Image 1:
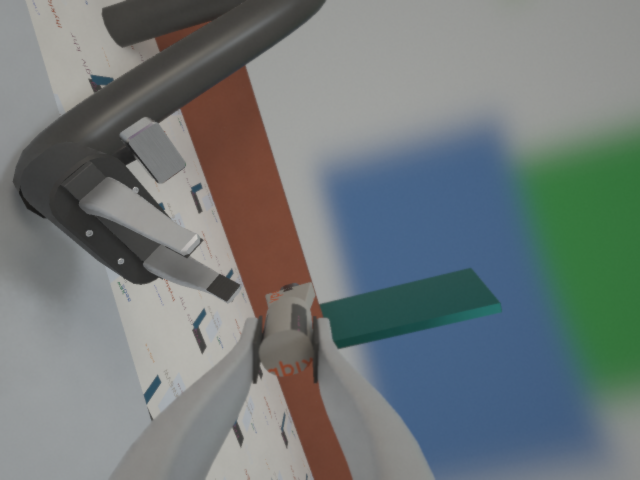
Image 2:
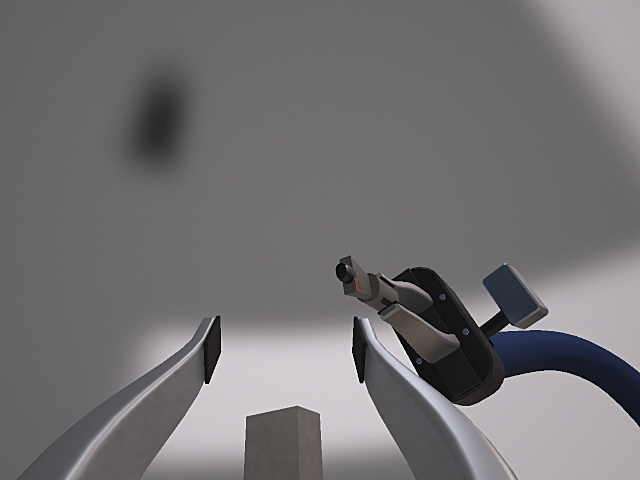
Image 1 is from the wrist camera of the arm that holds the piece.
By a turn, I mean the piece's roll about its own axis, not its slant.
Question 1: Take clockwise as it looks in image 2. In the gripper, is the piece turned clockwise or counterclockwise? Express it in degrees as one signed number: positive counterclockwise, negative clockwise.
-17
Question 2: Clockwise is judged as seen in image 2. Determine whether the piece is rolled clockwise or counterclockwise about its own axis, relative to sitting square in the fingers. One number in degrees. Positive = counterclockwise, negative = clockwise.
-17
